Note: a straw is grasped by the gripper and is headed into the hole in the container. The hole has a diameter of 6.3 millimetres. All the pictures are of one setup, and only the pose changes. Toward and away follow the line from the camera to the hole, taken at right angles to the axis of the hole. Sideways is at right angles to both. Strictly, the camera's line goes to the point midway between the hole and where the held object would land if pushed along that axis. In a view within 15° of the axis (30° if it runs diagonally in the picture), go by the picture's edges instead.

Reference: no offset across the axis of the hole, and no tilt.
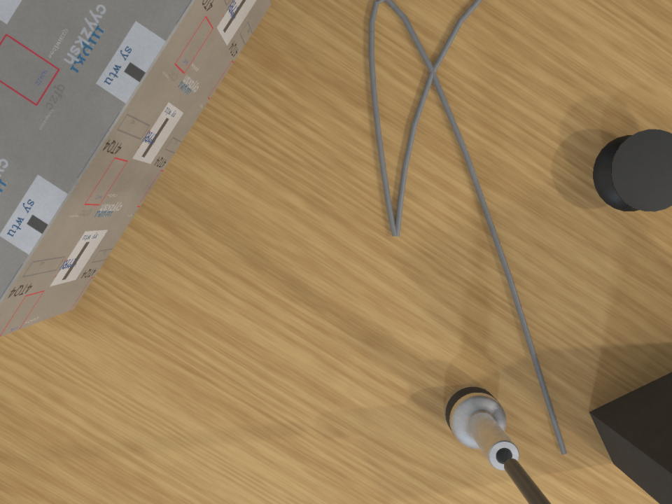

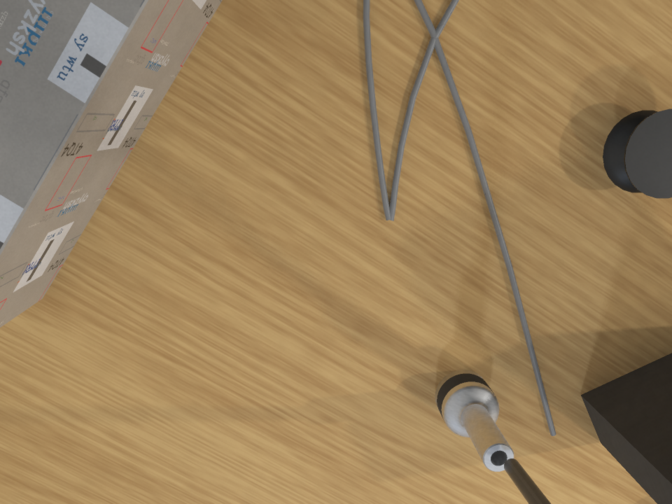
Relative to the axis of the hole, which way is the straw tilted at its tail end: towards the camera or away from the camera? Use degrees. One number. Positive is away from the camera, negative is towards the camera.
-8.7
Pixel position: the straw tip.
x=511, y=466
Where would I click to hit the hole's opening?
x=498, y=458

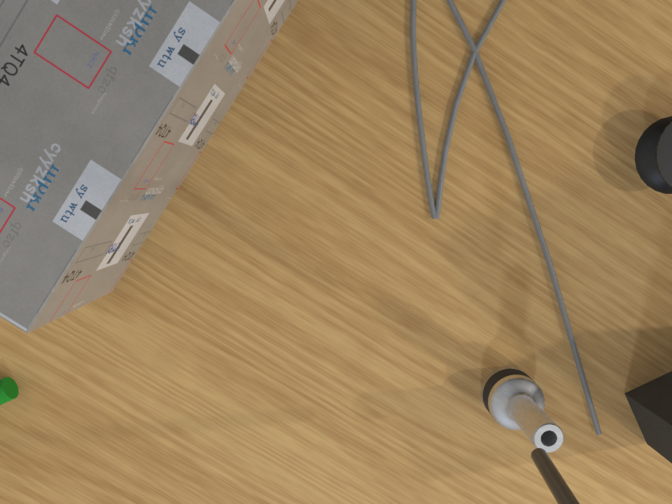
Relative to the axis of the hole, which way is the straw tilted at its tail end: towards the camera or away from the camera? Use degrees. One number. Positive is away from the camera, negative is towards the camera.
-3.7
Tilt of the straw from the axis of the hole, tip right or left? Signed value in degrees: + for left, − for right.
-3.8
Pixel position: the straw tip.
x=539, y=455
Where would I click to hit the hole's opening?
x=548, y=438
